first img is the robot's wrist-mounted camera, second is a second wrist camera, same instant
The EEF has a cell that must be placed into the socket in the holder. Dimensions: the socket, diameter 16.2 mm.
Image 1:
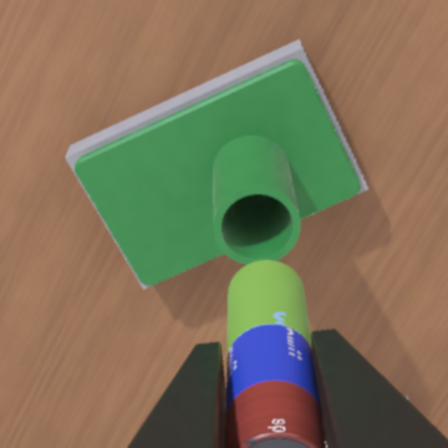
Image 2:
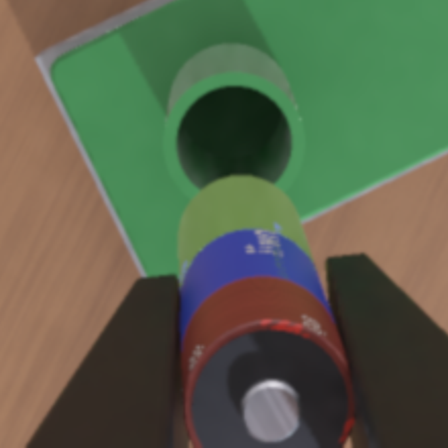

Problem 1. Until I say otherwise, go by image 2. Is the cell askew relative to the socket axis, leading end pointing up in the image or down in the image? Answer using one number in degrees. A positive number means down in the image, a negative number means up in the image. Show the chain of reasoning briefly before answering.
Leading end at (240, 236)
50 mm back along its center line: (270, 407)
If it were straight, that would be at (252, 392)
The difference has a component of 15.2 px down in the image
At about 12.11 px/mm, that's 15.2 / 12.11 = 1.3 mm
Its tail end leans asin(1.3 / 50) = 1° that way, so its leading end points up in the image
So: -1
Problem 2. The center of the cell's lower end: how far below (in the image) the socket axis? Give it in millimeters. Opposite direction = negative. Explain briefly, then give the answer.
Leading end at (240, 236), socket at (234, 143)
Gap along the axis ≈ 35.3 mm
Pushed straight in, it lands at (234, 171)
Its miss has a component of 28.3 px down in the image
Scale that way ≈ 7.17 px/mm
Offset = 28.3 / 7.17 = 3.9 mm
So: 3.9
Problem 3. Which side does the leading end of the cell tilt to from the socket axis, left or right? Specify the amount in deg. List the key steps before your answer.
Leading end at (240, 236)
50 mm back along its center line: (270, 407)
If it were straight, that would be at (252, 392)
The difference has a component of 17.5 px right
At about 12.23 px/mm, that's 17.5 / 12.23 = 1.4 mm
Its tail end leans asin(1.4 / 50) = 2° that way, so its leading end points left
So: 2 degrees left
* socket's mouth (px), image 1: (257, 226)
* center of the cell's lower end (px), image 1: (266, 293)
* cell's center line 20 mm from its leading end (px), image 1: (269, 353)
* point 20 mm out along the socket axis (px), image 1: (261, 271)
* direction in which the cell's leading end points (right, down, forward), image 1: [-0.04, -0.31, 0.95]
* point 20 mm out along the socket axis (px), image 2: (236, 173)
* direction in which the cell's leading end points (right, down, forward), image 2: [-0.07, -0.05, 1.00]
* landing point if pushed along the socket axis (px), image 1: (256, 210)
